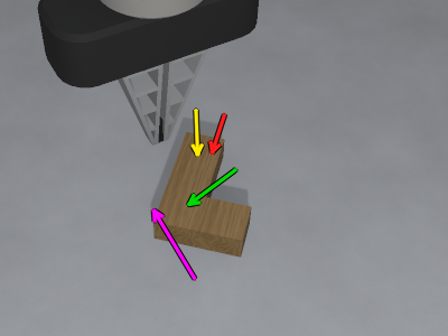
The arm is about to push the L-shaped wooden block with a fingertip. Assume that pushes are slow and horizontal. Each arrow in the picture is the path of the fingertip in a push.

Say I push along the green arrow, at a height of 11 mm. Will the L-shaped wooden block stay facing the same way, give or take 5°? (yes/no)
no
